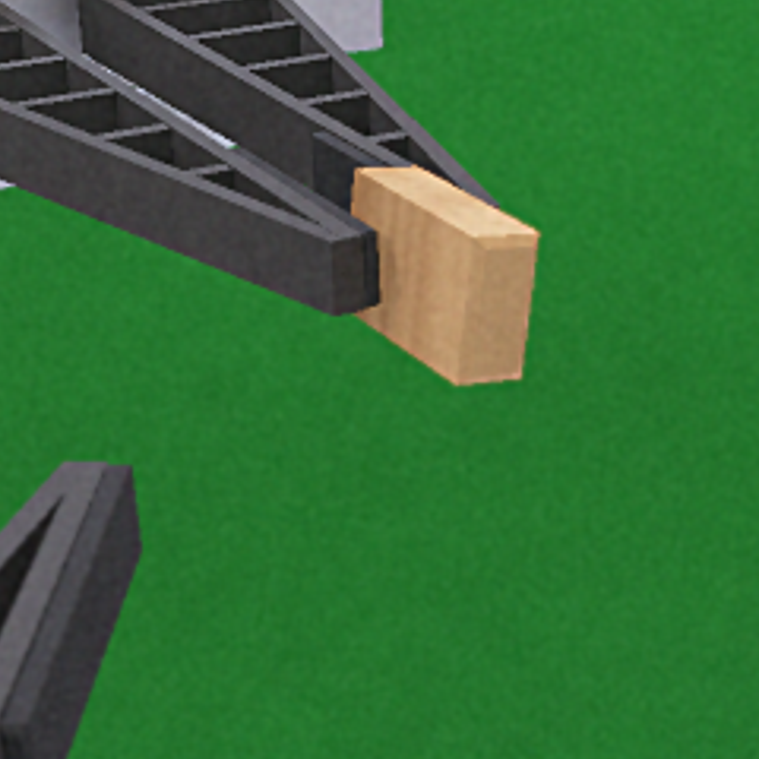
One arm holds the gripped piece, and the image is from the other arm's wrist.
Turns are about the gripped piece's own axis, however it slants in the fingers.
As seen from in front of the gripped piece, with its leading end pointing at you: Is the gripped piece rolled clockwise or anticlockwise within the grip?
Clockwise
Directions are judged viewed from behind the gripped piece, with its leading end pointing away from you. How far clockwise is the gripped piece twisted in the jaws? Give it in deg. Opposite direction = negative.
-8.6
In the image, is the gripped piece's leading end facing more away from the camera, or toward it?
Toward
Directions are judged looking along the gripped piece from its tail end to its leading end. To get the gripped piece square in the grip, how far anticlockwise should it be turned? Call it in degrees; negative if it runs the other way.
-8.6
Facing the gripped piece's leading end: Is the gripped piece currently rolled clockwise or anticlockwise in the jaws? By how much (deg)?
8.6° clockwise
